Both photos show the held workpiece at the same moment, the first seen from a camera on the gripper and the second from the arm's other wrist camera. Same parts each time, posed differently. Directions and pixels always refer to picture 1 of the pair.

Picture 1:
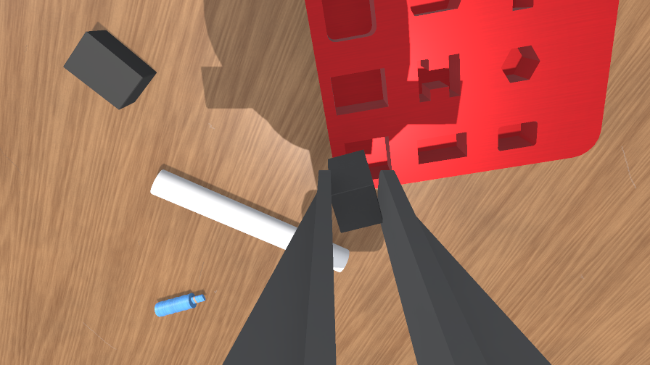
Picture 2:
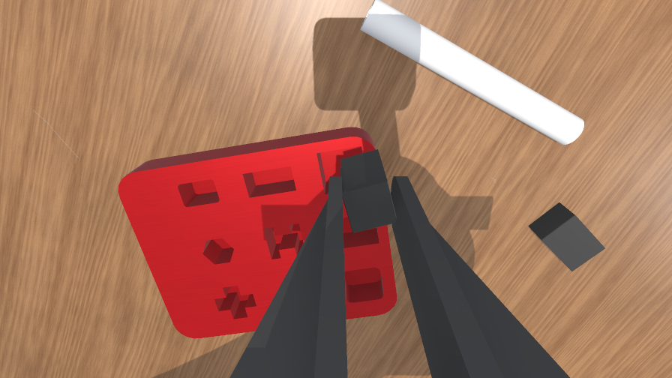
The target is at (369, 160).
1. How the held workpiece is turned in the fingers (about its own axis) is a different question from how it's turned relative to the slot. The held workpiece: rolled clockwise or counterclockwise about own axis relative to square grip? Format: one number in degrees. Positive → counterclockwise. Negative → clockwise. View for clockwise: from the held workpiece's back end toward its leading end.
16
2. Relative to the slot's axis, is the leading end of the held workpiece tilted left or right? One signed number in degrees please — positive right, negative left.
0
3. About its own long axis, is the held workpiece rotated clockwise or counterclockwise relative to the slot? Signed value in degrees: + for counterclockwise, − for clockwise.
6
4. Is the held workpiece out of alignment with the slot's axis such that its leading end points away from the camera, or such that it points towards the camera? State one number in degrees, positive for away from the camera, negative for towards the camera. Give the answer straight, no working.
0
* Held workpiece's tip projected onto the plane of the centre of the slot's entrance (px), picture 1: (349, 164)
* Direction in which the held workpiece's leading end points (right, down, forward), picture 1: [-0.01, -0.42, 0.91]

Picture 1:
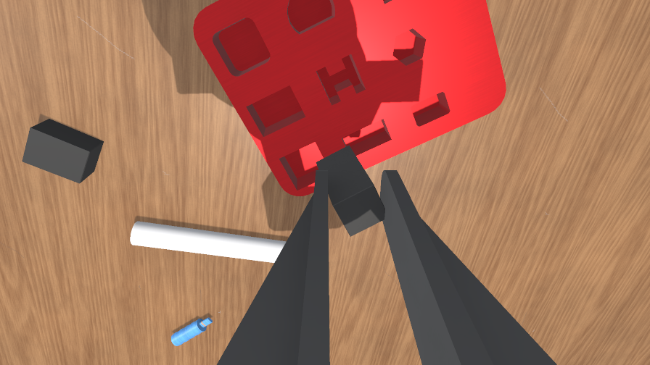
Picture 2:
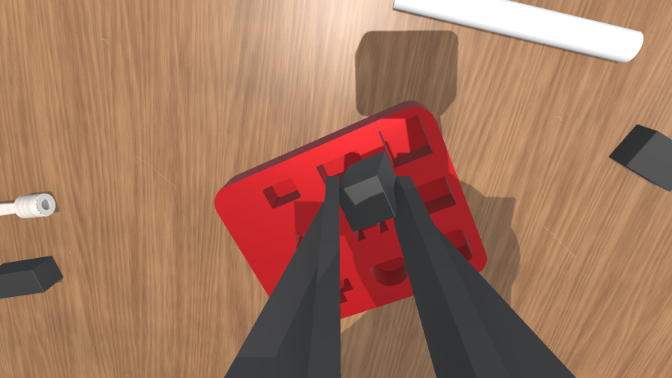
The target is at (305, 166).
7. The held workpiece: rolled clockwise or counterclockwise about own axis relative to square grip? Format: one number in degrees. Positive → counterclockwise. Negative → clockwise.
25
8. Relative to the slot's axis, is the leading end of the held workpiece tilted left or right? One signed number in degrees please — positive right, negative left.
-6
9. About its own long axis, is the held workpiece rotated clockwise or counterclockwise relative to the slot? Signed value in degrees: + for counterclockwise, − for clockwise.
1
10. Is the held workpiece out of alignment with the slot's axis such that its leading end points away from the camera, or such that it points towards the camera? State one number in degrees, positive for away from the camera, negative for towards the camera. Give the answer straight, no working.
-4
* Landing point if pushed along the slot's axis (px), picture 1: (334, 150)
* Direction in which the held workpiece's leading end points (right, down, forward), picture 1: [-0.19, -0.47, 0.86]
